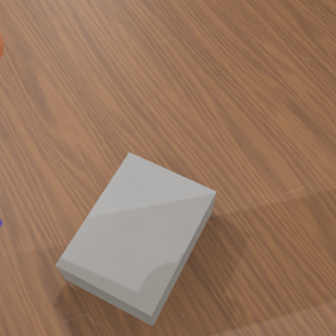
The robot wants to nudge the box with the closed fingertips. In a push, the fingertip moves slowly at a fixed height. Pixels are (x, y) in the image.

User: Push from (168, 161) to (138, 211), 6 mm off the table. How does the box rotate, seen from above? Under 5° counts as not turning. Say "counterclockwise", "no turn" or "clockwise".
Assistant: counterclockwise
